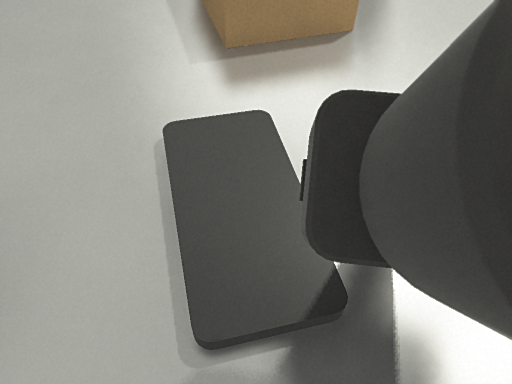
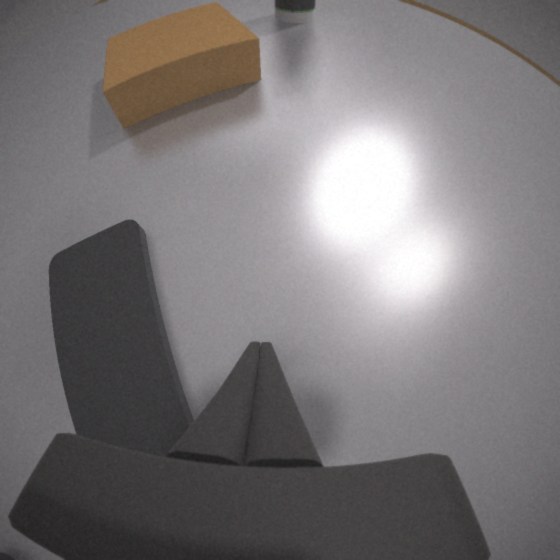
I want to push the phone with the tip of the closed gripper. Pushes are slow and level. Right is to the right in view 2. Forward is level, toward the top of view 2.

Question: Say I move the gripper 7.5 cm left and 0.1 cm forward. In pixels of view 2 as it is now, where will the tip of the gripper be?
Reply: [122, 338]

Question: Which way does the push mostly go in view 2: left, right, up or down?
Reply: left

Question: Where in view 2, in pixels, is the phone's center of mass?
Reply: [109, 360]

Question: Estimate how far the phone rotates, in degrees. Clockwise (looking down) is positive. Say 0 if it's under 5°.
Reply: -7
